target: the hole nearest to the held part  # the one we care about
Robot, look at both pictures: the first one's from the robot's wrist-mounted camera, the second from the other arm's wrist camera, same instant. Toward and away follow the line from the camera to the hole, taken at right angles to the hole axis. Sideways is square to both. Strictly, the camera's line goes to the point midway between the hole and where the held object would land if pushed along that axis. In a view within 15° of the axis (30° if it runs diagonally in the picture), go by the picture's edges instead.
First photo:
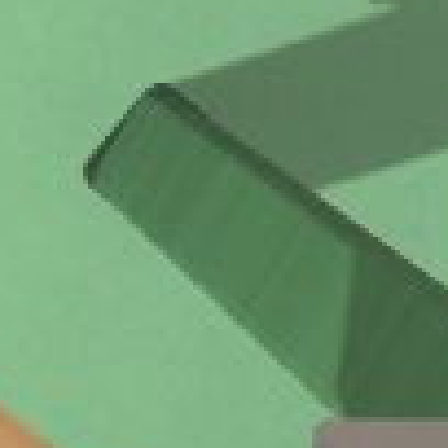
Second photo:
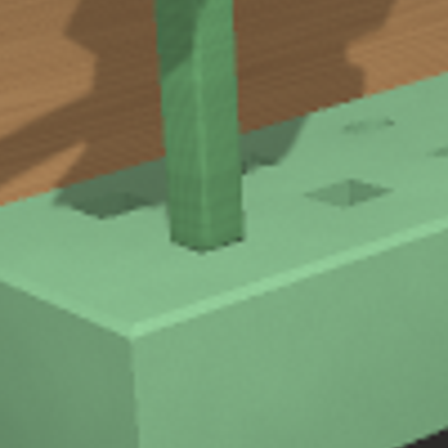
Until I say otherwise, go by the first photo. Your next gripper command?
Turn the held part 9° clockwise, as seen from its back end. Then slide it straight in.
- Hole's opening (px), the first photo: [163, 163]
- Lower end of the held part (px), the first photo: [166, 163]
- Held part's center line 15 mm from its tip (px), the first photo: [287, 262]
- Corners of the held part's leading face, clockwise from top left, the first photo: [149, 84], [244, 141], [182, 240], [87, 185]
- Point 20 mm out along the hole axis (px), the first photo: [333, 304]
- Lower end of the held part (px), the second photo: [207, 237]
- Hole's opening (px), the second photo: [208, 238]
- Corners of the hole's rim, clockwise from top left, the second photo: [165, 240], [213, 224], [250, 237], [202, 253]
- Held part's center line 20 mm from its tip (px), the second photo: [199, 104]
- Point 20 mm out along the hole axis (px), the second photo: [200, 105]
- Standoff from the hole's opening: 0.2 mm
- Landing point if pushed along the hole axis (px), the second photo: [207, 238]
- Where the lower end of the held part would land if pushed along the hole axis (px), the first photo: [165, 162]
